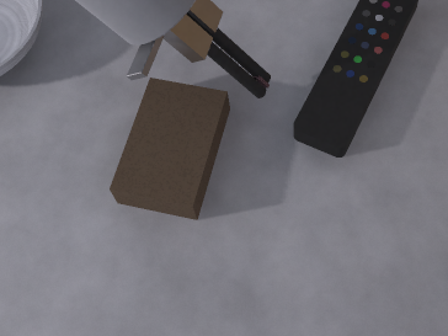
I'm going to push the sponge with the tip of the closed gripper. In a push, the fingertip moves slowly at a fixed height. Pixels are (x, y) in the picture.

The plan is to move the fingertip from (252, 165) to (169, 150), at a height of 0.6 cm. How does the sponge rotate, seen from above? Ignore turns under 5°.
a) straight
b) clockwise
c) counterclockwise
a
